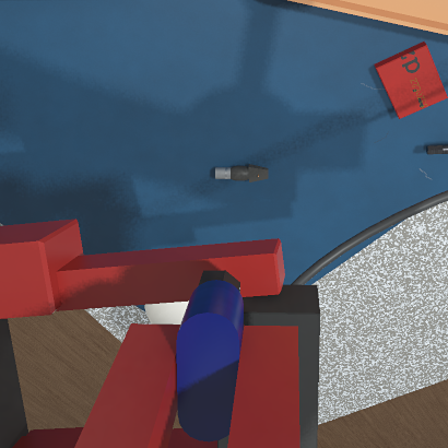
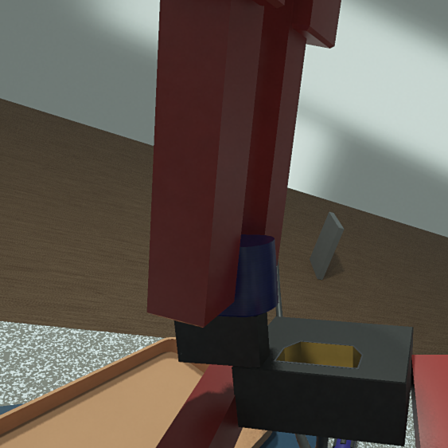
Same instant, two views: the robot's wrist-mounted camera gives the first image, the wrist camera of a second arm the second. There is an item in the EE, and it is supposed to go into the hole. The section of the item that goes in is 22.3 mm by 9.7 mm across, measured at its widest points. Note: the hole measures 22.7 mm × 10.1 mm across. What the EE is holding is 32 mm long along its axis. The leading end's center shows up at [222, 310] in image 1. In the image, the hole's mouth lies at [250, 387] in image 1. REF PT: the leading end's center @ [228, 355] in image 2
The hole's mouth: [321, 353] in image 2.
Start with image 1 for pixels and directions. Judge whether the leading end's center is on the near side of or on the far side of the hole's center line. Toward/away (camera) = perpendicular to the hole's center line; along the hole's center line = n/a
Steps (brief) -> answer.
Image 1: leading end at [222, 310], hole at [250, 387]
Image 2: leading end at [228, 355], hole at [321, 353]
Let g be the gap along the axis, d the offset away from image 1's camera, and s the offset to the right in image 1
s ≈ -11.8 mm
In image 1 it looks -17.5 mm out along the axis: 0.55 g + 0.83 d + 0.06 s = -17.5
In image 2 it looks 1.7 mm out along the axis: 0.84 g - 0.26 d + 0.47 s = 1.7
Solving: g = 2.0 mm, d = -21.5 mm
Answer: Near side

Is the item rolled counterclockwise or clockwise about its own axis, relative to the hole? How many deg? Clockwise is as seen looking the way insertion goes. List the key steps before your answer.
Across its leading end, its midline runs from [204, 310] to [240, 309]
Matched to the hole, that would run from [204, 310] to [240, 310]
So it's rolled about 1° counterclockwise
Answer: 1° counterclockwise

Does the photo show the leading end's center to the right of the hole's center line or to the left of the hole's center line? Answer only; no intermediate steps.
Left

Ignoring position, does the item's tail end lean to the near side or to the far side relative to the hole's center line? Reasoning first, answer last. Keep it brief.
If it were straight, the item would be seen about 27° from end-on
It's seen about 25° from end-on
Its tail end leans 27 - 25 = 2° to the near side, so its leading end points to the far side
Answer: Near side

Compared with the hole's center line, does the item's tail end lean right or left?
Right

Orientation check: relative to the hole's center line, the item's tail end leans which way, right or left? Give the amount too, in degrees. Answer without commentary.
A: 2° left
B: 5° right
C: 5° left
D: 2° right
D
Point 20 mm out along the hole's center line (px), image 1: [243, 438]
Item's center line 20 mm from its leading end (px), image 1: [214, 348]
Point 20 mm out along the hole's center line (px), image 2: [319, 287]
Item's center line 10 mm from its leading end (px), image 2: [225, 320]
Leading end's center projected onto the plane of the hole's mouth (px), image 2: [229, 362]
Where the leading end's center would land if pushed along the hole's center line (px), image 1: [223, 306]
